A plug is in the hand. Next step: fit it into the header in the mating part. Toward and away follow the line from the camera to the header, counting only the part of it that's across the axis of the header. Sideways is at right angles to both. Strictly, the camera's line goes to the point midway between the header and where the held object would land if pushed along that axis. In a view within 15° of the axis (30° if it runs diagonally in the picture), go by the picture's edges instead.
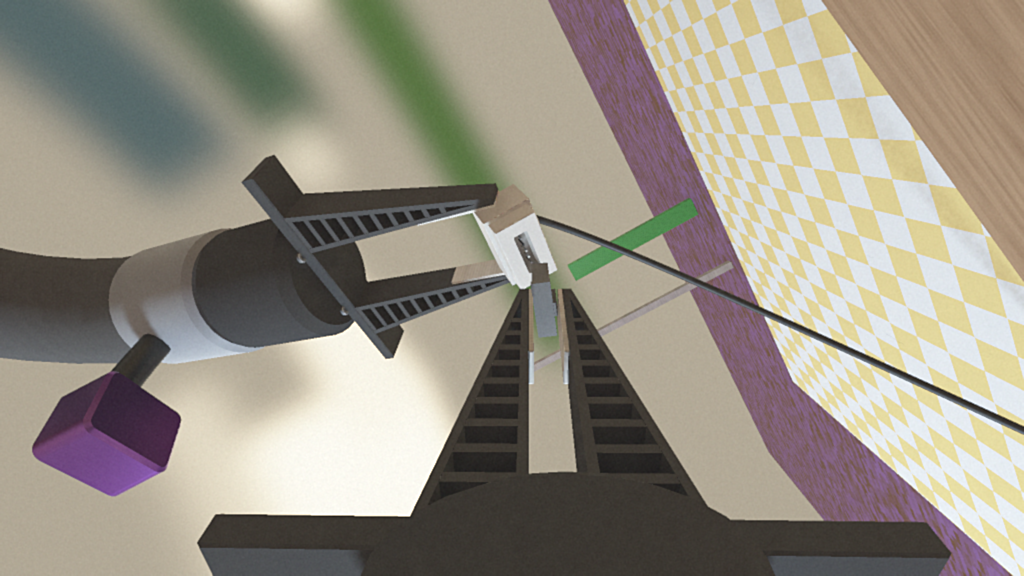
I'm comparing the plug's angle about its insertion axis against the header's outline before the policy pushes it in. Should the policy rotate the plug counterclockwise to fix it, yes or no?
Yes.
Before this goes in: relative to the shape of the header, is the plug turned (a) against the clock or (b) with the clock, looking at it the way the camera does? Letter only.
b
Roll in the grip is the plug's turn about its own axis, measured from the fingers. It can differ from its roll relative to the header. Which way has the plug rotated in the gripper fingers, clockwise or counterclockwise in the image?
Counterclockwise
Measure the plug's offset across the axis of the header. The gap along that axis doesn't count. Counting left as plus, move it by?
-4 mm
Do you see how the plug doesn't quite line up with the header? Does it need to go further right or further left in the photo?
It needs to go further right.
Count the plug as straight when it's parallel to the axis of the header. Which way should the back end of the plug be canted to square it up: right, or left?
It should be canted right.
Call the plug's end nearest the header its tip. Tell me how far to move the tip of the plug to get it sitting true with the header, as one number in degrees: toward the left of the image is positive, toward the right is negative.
15.5°
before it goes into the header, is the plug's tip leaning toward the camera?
no
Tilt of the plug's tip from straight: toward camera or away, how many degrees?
Away, 18.1°
